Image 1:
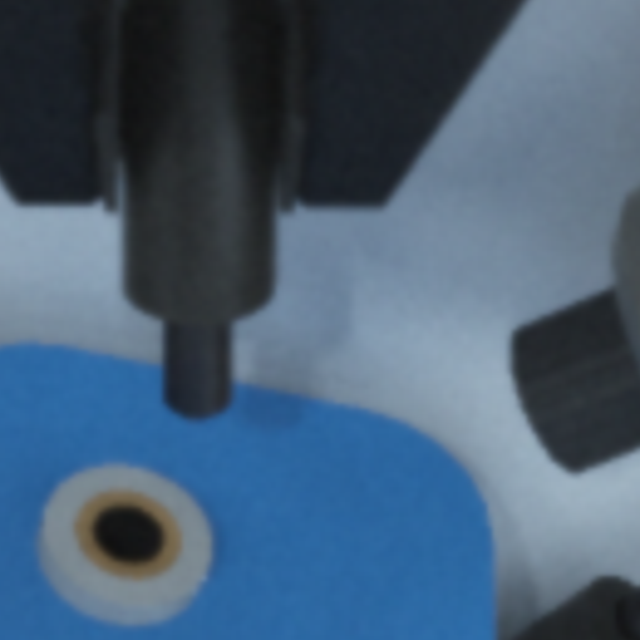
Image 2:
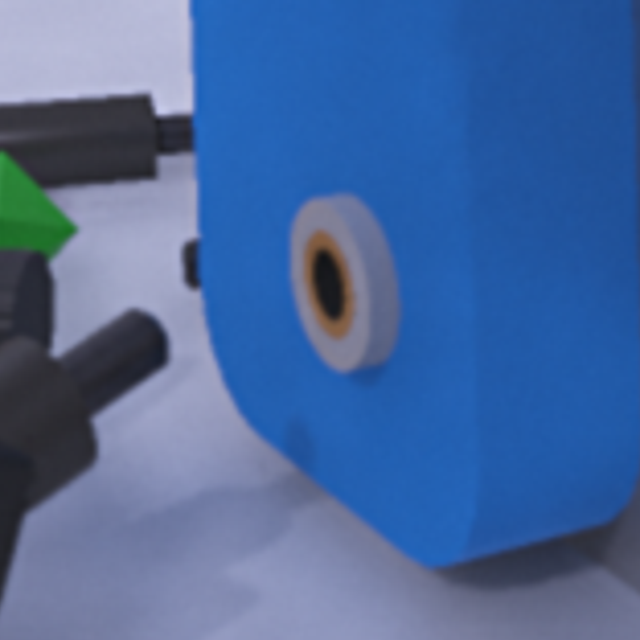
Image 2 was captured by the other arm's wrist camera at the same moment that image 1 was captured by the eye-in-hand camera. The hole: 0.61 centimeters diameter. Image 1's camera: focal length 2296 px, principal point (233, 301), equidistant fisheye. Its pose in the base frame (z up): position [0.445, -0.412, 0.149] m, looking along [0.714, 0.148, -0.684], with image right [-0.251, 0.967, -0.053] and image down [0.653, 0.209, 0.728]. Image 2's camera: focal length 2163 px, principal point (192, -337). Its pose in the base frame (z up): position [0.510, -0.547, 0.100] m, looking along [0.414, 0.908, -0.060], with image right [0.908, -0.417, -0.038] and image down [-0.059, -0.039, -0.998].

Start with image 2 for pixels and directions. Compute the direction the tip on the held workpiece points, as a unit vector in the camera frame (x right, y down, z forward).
[0.74, -0.33, 0.59]
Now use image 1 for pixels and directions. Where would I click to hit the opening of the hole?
(128, 534)
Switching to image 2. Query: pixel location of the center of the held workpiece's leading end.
(155, 332)
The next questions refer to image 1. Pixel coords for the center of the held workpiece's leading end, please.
(197, 406)
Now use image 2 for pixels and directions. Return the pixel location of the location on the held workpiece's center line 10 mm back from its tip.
(60, 397)
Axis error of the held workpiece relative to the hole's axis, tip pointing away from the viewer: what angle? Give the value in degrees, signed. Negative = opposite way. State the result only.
8
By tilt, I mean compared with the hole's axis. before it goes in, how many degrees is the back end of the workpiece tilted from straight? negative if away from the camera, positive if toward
+8°
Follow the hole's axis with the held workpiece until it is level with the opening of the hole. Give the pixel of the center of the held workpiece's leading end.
(318, 299)
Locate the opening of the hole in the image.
(328, 284)
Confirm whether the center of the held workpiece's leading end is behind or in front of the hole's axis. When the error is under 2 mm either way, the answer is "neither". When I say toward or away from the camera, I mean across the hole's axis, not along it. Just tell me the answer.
behind
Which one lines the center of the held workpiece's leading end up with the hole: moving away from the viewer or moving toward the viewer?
toward
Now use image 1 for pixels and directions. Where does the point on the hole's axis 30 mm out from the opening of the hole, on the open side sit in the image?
(219, 292)
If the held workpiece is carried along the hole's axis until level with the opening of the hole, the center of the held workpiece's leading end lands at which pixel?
(153, 521)
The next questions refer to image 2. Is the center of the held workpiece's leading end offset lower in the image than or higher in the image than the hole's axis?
lower
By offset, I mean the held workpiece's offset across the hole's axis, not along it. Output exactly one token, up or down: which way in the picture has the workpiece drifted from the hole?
down
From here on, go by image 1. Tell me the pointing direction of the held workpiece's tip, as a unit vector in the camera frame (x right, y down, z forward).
[-0.02, 0.85, 0.52]
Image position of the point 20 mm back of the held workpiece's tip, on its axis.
(199, 178)
